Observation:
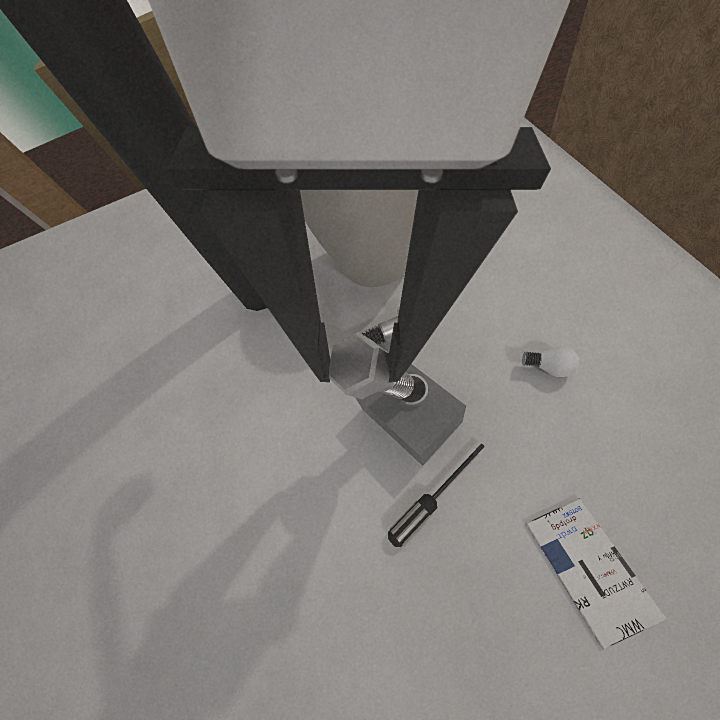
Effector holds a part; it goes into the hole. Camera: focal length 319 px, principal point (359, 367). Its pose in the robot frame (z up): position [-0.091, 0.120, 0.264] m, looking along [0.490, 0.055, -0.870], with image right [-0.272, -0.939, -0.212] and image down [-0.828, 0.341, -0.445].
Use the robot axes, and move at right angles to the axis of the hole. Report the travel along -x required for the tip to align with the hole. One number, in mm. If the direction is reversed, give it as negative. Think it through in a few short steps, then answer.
Move right ≈ 6.0 mm, along [-0.16, -0.99, 0.00]
Move to the far side ≈ -1.5 mm, along [0.99, -0.16, 0.00]
x: 6.0 × -0.16 + -1.5 × 0.99 = -2.4 mm
Answer: +2.4

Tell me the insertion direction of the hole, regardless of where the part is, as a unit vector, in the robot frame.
[0.00, 0.00, -1.00]

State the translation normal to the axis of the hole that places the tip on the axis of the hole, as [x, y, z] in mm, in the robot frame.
[-2.4, -5.7, 0.0]

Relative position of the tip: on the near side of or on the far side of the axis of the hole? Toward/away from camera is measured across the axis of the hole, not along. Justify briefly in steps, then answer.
Tip at (401, 385), hole at (411, 388)
Gap along the axis ≈ 5.6 mm
Pushed straight in, it lands at (402, 388)
Its miss has a component of 1.9 px to the far side
Scale that way ≈ 1.25 px/mm
Offset = 1.9 / 1.25 = 1.5 mm
Answer: far side

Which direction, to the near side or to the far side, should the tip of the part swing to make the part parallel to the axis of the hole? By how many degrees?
8 degrees to the near side

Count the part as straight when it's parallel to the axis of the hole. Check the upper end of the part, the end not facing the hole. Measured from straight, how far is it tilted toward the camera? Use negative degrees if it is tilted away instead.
8°

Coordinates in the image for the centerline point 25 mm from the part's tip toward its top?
(386, 378)

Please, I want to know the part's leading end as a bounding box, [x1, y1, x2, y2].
[390, 373, 413, 397]

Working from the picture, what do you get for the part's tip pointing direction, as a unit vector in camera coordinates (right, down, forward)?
[0.52, 0.23, 0.82]

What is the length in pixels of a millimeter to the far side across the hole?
1.3

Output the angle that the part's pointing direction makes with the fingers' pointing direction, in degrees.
33

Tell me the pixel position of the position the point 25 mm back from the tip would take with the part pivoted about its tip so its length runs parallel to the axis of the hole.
(398, 370)
